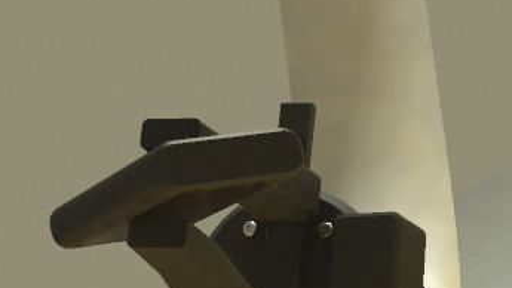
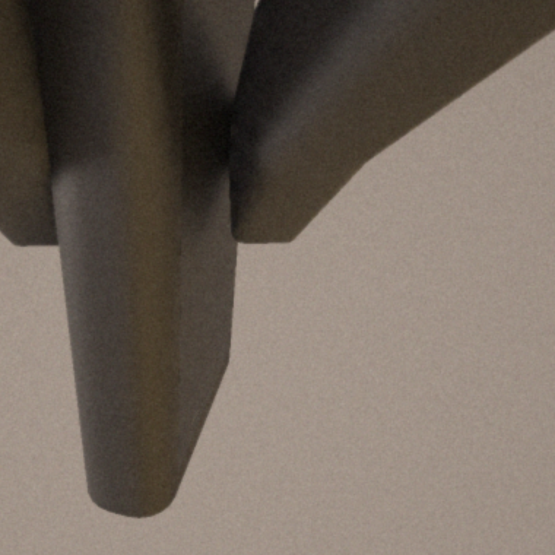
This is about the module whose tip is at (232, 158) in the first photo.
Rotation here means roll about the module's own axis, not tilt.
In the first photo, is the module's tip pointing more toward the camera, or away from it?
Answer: Toward

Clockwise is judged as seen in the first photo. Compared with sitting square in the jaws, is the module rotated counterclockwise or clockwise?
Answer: Counterclockwise
